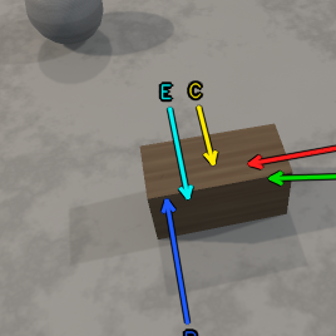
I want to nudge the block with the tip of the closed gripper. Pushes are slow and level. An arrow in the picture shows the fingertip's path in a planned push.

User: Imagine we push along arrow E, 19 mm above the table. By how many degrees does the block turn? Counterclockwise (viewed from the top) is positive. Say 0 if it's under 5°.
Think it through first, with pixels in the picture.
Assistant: The push goes from (169, 108) to (187, 197).
In the picture, it goes mostly down.
The center of mass is at (216, 181). Projected to the push's height, it's at (215, 172).
The push's line passes left of the center of mass.
Pushing down, left of the center of mass, turns it counterclockwise.
Answer: 56
